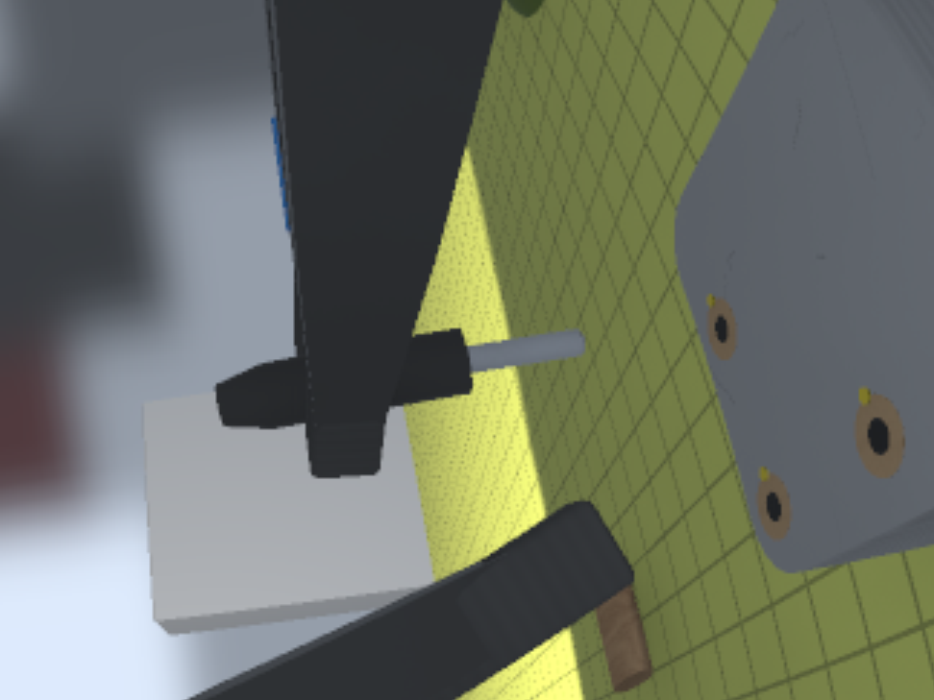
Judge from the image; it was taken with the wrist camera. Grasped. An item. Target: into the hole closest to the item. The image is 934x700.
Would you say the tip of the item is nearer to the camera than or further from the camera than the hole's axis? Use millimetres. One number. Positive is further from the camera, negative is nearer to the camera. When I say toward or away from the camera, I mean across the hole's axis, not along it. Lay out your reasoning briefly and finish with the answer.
Tip at [582, 341], hole at [721, 329]
Gap along the axis ≈ 22.0 mm
Pushed straight in, it lands at [713, 330]
Its miss has a component of 8.5 px further from the camera
Scale that way ≈ 2.98 px/mm
Offset = 8.5 / 2.98 = 2.9 mm
=> 2.9
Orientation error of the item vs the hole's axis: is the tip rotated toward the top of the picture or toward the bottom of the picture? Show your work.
Tip at [582, 341]
50 mm back along its center line: [245, 400]
If it were straight, that would be at [240, 382]
The difference has a component of 18.5 px toward the bottom of the picture
At about 6.99 px/mm, that's 18.5 / 6.99 = 2.6 mm
Its tail end leans asin(2.6 / 50) = 3° that way, so its tip points toward the top of the picture
=> Up
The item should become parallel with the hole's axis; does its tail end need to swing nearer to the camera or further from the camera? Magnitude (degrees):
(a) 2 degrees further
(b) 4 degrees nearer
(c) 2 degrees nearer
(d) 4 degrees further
c
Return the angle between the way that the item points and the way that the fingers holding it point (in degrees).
99 degrees
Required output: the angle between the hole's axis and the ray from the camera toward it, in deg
62 degrees
